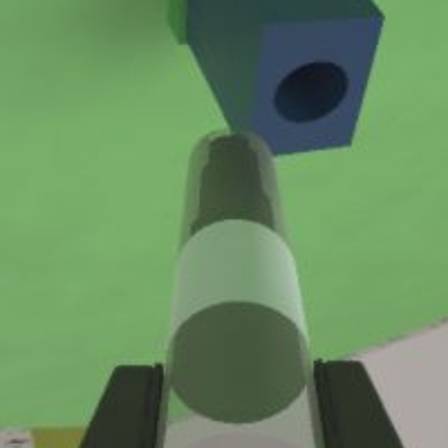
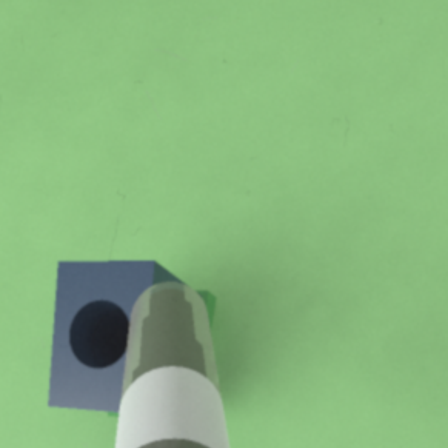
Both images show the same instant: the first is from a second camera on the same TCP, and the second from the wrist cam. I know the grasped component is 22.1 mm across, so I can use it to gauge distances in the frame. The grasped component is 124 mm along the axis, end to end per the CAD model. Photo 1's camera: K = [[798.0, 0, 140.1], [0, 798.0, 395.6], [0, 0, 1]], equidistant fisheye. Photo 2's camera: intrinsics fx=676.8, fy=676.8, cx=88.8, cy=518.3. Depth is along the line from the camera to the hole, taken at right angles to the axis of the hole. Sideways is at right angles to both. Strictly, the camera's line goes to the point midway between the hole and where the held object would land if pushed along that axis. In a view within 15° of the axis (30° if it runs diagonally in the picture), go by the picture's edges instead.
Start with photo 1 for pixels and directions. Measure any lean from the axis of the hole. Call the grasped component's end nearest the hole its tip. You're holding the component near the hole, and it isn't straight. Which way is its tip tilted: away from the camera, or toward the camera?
away
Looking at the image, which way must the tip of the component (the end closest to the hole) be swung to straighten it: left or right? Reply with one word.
left
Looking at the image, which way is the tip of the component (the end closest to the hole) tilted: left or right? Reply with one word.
right
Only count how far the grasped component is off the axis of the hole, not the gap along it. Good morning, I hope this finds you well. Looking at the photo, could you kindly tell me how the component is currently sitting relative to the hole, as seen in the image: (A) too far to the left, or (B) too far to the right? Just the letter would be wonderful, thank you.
A
